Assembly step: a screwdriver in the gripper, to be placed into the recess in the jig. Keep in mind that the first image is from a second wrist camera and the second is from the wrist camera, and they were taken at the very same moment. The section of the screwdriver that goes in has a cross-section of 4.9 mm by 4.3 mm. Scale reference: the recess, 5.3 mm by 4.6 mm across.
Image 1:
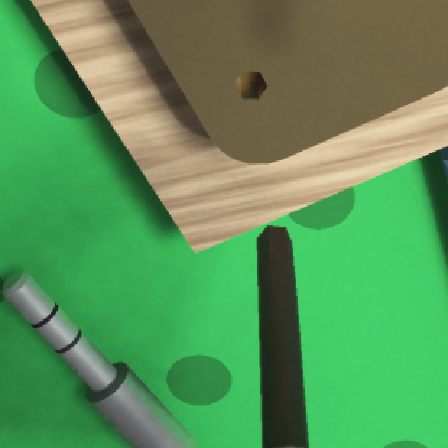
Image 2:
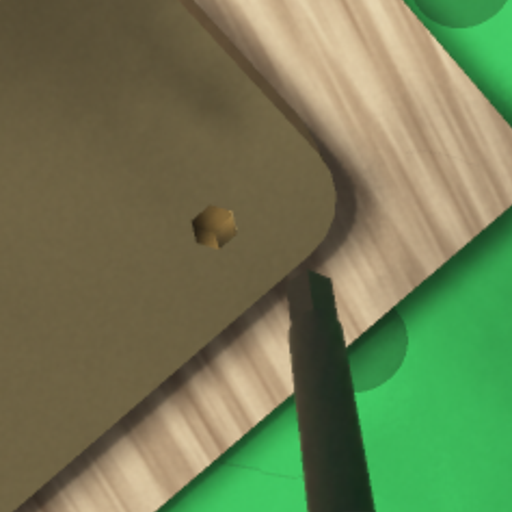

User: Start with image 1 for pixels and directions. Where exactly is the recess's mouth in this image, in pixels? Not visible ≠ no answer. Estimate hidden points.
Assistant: (250, 85)
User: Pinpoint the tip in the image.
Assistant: (274, 239)
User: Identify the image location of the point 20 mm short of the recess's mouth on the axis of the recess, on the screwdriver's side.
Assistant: (249, 149)
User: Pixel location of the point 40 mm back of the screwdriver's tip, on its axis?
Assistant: (283, 412)
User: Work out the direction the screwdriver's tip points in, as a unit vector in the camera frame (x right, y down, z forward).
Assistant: [-0.04, -0.50, 0.87]
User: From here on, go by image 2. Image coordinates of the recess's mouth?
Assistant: (214, 227)
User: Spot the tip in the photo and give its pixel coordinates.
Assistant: (309, 292)
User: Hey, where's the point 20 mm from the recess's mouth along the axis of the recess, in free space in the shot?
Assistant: (235, 294)
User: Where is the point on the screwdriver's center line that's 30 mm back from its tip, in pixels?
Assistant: (330, 435)
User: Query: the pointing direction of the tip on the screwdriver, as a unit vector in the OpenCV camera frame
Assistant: [-0.10, -0.33, 0.94]
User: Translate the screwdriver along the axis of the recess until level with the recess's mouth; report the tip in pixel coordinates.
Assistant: (265, 182)
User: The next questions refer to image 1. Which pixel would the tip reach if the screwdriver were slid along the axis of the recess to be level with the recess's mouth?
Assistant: (272, 123)
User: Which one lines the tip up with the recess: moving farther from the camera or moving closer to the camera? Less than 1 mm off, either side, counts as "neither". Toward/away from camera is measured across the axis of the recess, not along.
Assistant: closer
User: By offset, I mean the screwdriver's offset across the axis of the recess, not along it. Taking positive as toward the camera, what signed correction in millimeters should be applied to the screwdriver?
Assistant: +6.6 mm
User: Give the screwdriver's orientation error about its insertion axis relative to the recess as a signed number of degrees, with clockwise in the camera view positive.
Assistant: 5°
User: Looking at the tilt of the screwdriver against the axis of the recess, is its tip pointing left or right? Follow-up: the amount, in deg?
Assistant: left, 1 degree
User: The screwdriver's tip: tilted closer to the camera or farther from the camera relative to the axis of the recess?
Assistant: farther
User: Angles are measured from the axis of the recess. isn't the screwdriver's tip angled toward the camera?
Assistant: no
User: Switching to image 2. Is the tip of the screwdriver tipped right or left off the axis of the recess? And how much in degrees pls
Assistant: right, 5 degrees
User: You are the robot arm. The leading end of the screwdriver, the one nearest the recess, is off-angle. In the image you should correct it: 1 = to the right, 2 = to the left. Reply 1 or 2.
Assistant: 2
